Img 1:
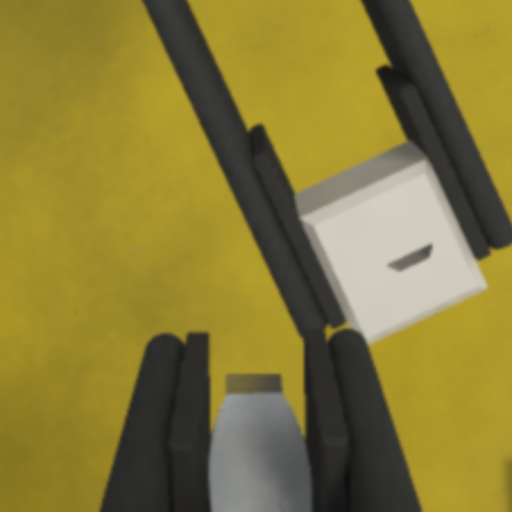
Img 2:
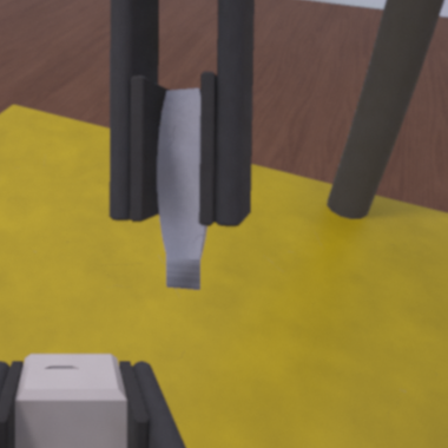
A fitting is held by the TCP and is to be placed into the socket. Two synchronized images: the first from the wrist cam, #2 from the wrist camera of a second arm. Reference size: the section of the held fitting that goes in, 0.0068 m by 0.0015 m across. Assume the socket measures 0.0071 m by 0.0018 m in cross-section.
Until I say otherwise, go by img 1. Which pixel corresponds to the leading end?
[253, 379]
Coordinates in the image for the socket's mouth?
[411, 259]
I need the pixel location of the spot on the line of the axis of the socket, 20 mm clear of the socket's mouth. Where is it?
[440, 309]
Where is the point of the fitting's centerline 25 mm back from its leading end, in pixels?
[259, 490]
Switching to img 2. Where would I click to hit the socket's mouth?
[61, 367]
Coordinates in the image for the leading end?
[183, 288]
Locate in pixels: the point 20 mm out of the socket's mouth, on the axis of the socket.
[61, 268]
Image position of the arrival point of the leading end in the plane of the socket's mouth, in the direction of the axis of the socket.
[183, 368]
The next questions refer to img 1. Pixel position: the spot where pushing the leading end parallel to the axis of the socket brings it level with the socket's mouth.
[251, 330]
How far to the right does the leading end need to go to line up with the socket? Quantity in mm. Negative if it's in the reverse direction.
+24.2
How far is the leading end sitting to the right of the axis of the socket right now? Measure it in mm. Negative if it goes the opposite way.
-24.2
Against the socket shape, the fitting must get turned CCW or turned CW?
CCW
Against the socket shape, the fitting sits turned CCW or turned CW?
CW
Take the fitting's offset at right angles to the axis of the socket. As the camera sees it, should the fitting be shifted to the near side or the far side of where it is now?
the near side
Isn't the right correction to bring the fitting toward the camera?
Yes
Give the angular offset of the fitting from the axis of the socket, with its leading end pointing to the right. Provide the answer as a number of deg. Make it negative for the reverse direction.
0
